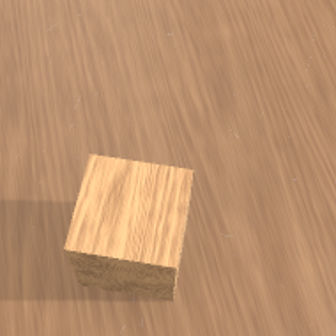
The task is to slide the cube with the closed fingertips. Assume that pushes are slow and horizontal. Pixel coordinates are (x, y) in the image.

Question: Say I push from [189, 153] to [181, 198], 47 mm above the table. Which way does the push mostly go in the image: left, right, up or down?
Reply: down

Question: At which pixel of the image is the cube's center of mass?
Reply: [133, 231]

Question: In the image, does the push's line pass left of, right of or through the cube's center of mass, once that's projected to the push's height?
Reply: Right of it

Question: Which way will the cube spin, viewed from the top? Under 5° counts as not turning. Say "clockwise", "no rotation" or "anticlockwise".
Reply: clockwise
